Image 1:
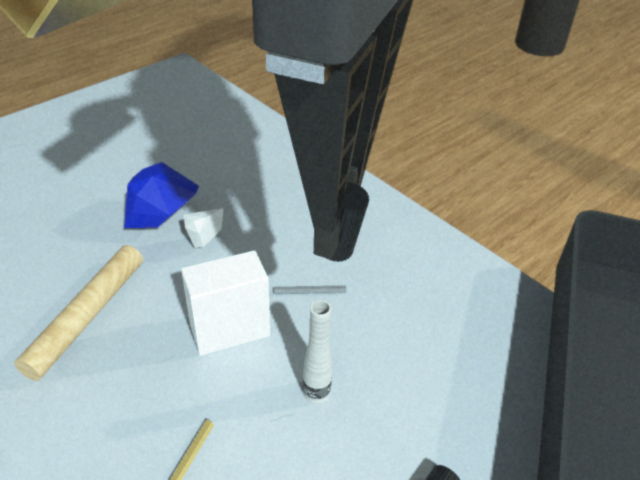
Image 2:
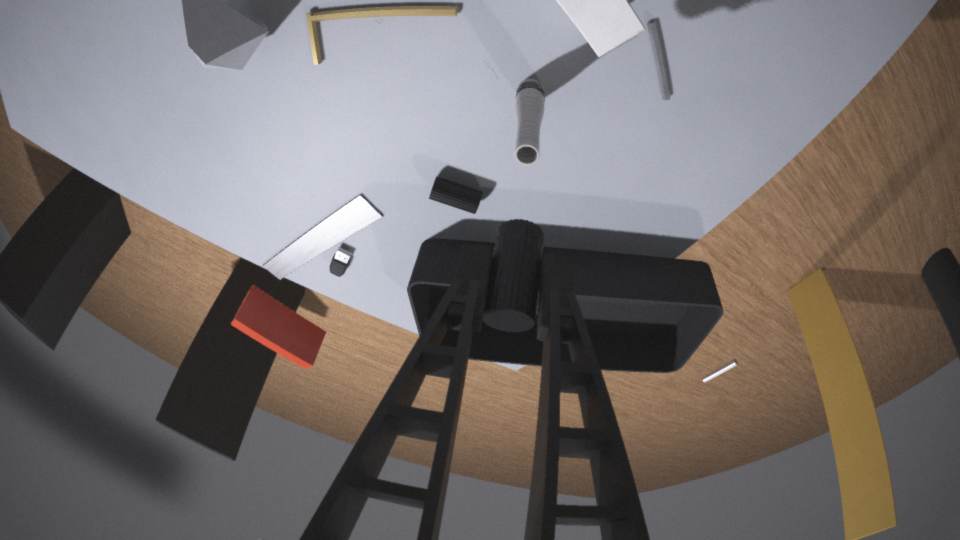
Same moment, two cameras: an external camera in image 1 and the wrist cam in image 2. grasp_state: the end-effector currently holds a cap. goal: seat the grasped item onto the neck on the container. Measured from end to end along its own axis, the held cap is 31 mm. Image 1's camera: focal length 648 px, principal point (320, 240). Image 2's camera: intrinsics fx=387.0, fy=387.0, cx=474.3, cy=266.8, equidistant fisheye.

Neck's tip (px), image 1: (320, 307)
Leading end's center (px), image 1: (335, 247)
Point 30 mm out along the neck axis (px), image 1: (323, 262)
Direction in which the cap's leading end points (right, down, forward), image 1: [-0.16, 0.65, 0.74]
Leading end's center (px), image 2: (520, 234)
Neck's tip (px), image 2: (526, 155)
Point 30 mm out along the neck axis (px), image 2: (523, 201)
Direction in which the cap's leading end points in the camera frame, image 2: [0.18, -0.83, 0.53]
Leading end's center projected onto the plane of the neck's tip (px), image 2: (525, 166)
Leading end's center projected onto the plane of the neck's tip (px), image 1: (331, 310)

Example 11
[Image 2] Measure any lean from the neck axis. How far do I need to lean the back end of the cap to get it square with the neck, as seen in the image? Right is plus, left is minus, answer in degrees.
2.8°

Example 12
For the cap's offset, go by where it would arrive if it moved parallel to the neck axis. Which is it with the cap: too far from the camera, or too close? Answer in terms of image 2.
Too far from the camera, 5.3 mm.

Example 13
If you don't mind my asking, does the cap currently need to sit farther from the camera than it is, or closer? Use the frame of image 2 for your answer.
closer

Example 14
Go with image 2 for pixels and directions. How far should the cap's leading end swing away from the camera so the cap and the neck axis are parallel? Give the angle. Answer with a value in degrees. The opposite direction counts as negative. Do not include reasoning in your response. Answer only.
9.0

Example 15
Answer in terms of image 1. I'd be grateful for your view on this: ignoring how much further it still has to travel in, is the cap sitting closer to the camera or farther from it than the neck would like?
closer

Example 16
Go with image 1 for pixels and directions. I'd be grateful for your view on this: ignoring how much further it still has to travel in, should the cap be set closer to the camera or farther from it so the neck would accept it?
farther
